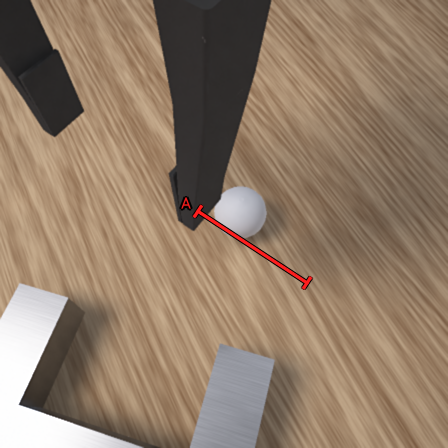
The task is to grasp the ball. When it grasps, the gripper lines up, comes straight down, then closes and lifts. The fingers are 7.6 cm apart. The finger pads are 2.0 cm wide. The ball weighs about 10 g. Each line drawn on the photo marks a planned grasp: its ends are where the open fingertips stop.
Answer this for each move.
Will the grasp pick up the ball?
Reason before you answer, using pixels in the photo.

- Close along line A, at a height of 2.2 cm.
Open fingertips: (197, 211) and (307, 282)
Way in: clear.
The fingers overlap it by 0.9 cm from their tips.
They meet a corner or a slope.
That's too steep for friction to hold.
Answer: No.
